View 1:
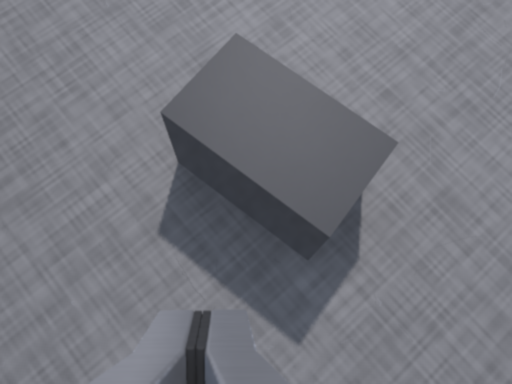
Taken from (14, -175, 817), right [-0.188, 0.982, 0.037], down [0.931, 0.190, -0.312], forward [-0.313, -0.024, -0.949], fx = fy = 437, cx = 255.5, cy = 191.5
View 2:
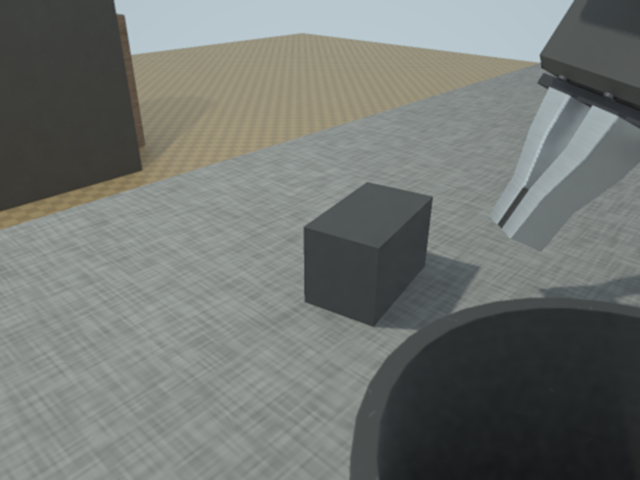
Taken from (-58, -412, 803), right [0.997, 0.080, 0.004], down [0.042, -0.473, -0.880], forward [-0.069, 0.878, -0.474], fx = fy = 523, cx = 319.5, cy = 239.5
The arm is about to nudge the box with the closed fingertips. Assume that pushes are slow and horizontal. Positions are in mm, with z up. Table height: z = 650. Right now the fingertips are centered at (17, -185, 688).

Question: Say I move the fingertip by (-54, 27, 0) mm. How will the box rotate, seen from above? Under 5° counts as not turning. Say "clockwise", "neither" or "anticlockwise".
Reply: anticlockwise

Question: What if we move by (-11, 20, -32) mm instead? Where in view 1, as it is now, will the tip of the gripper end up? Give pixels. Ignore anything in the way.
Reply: (271, 318)

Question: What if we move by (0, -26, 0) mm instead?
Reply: (111, 323)

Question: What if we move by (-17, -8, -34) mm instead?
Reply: (200, 288)
